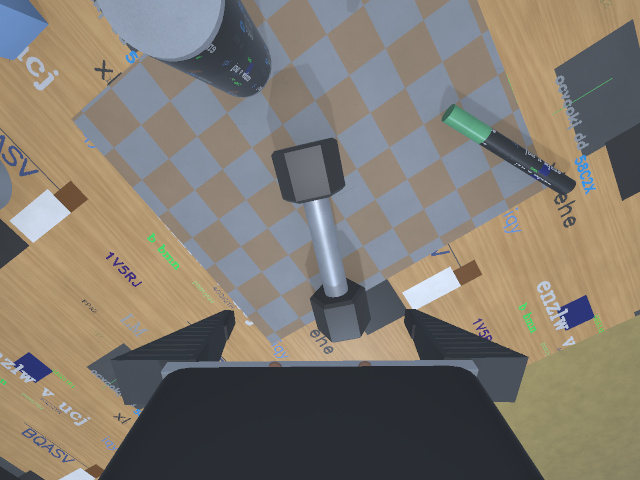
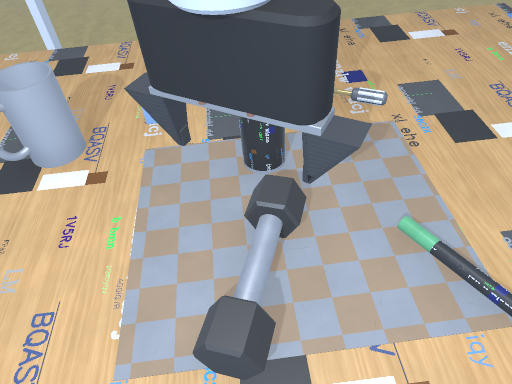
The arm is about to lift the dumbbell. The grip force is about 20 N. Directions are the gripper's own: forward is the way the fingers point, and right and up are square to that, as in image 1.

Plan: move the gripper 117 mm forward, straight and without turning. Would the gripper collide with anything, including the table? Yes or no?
No

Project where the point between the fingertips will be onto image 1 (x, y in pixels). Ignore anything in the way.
(319, 242)

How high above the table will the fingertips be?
27 mm

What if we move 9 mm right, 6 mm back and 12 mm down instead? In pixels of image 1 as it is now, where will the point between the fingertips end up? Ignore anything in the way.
(336, 341)

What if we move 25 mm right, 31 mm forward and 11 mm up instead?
(358, 273)

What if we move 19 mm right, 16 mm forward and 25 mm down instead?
(349, 334)

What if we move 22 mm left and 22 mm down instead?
(281, 348)
